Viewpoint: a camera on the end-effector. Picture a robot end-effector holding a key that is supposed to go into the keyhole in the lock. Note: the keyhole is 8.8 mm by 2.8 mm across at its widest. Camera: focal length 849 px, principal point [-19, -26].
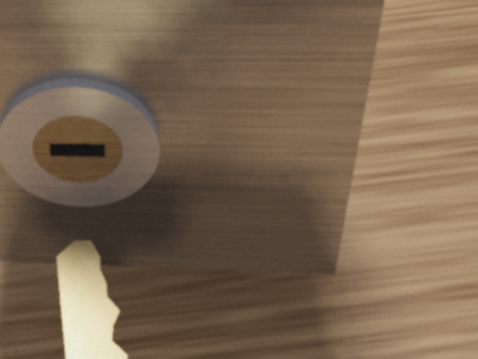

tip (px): [82, 246]
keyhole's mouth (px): [77, 150]
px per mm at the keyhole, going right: 6.3
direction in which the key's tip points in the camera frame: [0.00, -0.54, 0.84]
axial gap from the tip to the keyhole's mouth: 11.7 mm
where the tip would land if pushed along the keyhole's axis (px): [84, 189]

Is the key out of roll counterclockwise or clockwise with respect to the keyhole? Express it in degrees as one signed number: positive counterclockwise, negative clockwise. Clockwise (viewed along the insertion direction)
-6

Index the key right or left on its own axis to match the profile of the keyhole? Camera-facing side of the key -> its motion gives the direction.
left

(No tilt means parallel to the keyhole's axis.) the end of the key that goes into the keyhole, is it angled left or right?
left

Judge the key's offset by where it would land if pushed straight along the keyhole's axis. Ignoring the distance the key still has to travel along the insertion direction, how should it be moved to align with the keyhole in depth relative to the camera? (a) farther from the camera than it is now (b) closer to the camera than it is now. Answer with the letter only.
b

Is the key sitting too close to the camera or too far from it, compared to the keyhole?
Too far
